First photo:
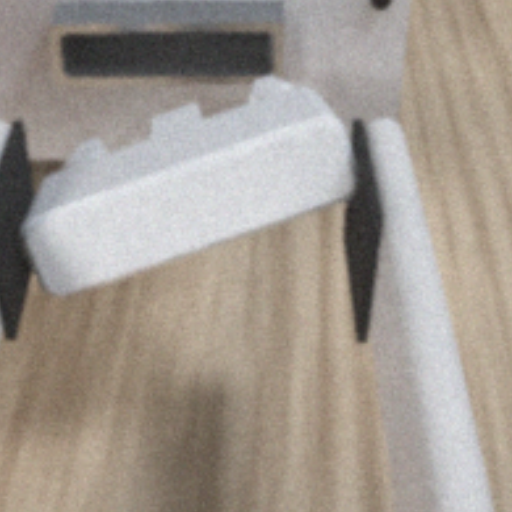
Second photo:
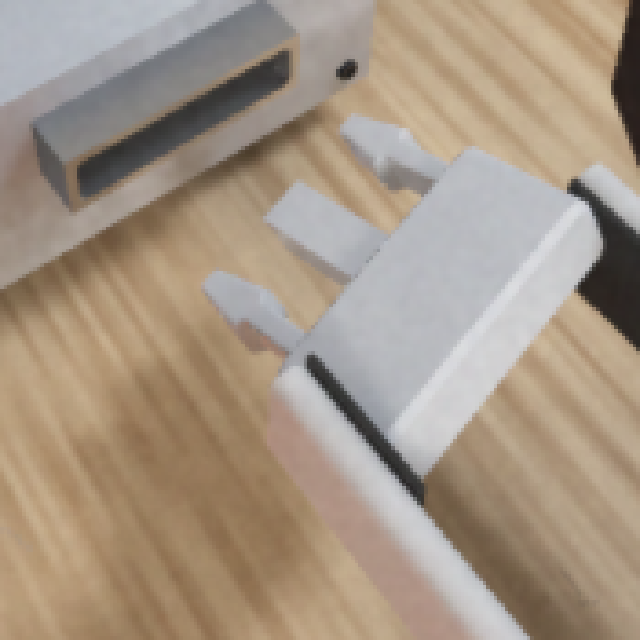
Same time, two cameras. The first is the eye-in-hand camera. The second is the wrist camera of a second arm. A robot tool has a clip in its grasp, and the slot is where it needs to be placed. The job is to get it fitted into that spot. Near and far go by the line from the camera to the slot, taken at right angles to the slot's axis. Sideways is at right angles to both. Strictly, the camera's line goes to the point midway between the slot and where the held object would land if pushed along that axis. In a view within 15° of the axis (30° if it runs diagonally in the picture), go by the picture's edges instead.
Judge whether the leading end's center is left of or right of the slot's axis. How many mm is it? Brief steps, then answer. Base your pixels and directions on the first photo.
Leading end at x=183, y=132, slot at x=166, y=54
Gap along the axis ≈ 19.6 mm
Pushed straight in, it lands at x=189, y=71
Its miss has a component of 23.9 px right
Scale that way ≈ 5.76 px/mm
Offset = 23.9 / 5.76 = 4.1 mm
Answer: Right, 4.1 mm
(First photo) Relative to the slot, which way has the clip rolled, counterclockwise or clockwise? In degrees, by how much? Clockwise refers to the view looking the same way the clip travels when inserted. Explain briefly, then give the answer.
Across its leading end, its midline runs from x=86, y=167 to x=281, y=97
Matched to the slot, that would run from x=79, y=136 to x=287, y=129
So it's rolled about 18° counterclockwise
Answer: Counterclockwise, 18 deg
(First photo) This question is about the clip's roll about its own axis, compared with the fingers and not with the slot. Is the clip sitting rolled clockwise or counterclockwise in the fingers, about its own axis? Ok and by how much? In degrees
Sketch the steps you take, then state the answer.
Across its leading end, its midline runs from x=86, y=167 to x=281, y=97
Square in the fingers, that would run from x=79, y=135 to x=287, y=130
So it's rolled about 19° counterclockwise
Answer: Counterclockwise, 19 deg
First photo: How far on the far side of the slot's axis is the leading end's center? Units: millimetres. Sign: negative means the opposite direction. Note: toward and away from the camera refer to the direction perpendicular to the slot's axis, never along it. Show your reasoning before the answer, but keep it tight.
The first photo: leading end at x=183, y=132, slot at x=166, y=54
The second photo: leading end at x=290, y=213, slot at x=188, y=122
Let g be the gap along the axis, d the offset away from the first photo's camera, and s the offset to the right in the first photo
s ≈ 4.1 mm
In the first photo it looks 11.6 mm out along the axis: 0.48 g + 0.88 d - 0.02 s = 11.6
In the second photo it looks 19.0 mm out along the axis: 0.85 g + 0.46 d + 0.27 s = 19.0
Solving: g = 19.7 mm, d = 2.5 mm
Answer: 2.5
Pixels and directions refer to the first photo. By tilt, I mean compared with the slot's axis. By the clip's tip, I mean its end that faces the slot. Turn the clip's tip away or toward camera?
toward
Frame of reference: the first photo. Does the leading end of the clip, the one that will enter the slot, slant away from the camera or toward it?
away
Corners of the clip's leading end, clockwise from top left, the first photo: x=77, y=144, x=273, y=74, x=289, y=121, x=95, y=190
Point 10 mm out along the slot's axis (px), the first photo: x=162, y=83
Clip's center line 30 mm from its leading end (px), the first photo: x=187, y=189
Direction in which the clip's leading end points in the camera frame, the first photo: [-0.08, -0.29, 0.95]
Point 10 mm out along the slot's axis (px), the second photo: x=228, y=167
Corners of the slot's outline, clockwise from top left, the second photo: x=75, y=165, x=290, y=45, x=290, y=83, x=81, y=202
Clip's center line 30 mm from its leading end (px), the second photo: x=445, y=312
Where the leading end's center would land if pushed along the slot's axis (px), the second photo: x=209, y=124
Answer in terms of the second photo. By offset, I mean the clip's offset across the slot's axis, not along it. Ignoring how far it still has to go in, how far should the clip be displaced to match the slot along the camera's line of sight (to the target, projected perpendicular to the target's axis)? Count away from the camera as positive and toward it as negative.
-4.4 mm
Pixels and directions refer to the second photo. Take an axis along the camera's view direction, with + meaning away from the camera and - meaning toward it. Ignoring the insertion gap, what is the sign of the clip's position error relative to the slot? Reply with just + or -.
+
